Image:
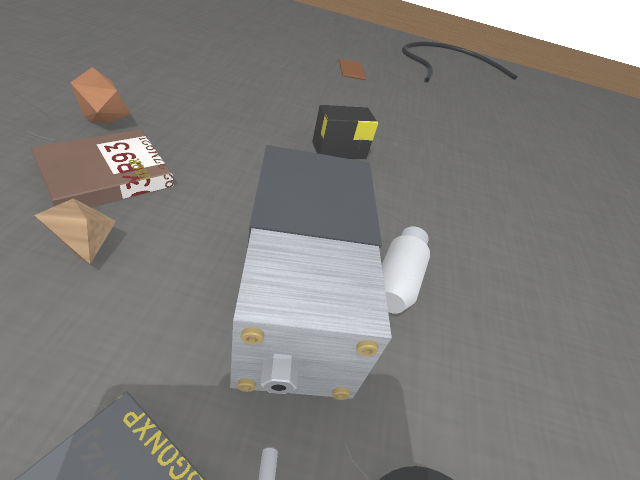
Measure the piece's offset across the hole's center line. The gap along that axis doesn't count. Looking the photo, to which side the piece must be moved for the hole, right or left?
Right
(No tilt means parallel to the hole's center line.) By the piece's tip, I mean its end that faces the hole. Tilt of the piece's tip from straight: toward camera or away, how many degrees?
Away, 9°
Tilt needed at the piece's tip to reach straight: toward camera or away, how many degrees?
Toward, 9°
